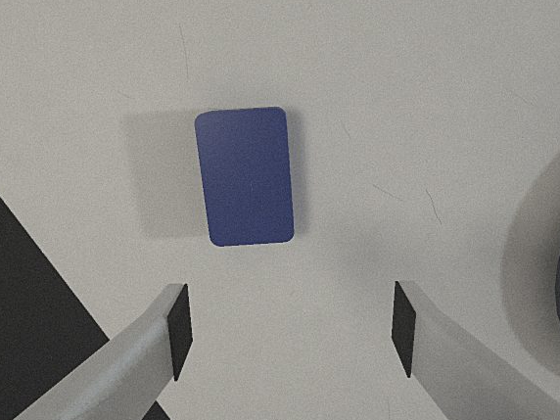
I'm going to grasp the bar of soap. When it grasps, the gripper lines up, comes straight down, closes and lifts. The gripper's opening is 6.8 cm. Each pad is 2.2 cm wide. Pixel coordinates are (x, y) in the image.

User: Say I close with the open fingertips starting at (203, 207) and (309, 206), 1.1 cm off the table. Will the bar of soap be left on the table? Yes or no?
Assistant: No
